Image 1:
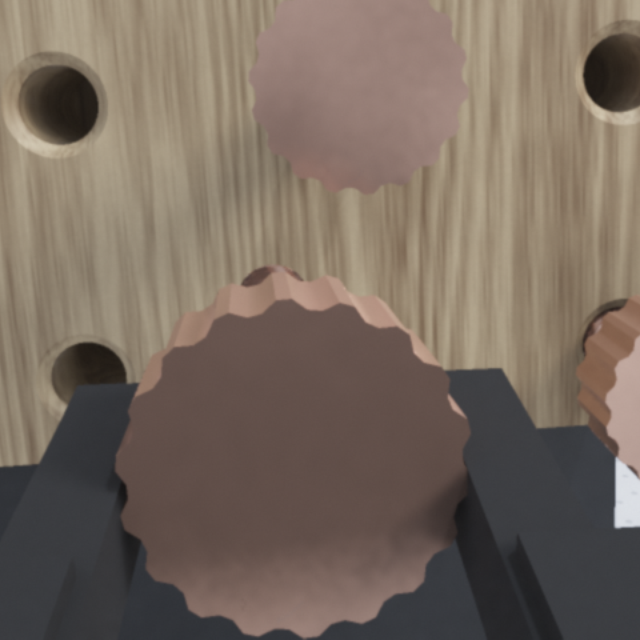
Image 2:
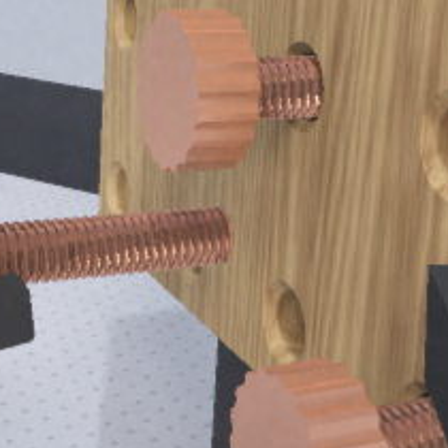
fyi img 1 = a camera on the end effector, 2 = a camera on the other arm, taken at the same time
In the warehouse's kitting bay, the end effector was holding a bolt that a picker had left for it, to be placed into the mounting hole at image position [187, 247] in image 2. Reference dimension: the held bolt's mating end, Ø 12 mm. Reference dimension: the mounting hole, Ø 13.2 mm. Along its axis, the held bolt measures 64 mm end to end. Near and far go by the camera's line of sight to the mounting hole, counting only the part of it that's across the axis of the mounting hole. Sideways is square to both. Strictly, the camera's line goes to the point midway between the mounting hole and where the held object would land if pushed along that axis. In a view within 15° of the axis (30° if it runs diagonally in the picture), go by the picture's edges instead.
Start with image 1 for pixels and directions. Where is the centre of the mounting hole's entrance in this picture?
x=86, y=382

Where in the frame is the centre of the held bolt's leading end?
x=272, y=299

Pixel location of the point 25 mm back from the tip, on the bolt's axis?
x=278, y=341

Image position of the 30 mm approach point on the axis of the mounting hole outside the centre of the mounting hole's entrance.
x=30, y=459

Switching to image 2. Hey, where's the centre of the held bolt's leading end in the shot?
x=221, y=235

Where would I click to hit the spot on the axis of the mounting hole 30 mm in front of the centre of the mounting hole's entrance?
x=62, y=260

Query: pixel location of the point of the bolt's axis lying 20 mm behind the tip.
x=129, y=243

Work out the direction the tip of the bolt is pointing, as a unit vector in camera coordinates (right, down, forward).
[0.87, -0.01, 0.49]

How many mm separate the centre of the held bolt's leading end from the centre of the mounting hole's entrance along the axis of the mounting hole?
7.9 mm

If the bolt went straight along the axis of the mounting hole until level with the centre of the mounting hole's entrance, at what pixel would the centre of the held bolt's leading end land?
x=256, y=231

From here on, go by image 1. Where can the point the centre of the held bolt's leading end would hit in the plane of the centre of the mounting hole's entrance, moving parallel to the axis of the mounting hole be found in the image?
x=273, y=287

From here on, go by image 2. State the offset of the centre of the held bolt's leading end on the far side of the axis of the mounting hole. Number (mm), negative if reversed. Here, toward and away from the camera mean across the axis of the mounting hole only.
-36.4

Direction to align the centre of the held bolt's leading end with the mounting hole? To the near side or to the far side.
Far side

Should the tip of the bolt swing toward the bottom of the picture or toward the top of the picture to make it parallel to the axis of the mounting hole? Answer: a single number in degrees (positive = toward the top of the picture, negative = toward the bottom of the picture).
0

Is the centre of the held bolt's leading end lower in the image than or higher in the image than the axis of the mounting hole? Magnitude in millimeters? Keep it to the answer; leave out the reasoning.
Higher, 2.0 mm

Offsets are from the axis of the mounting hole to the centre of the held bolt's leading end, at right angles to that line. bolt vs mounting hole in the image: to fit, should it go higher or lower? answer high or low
low

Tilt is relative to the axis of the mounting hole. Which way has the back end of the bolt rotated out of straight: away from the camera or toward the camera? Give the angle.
Toward the camera, 3°
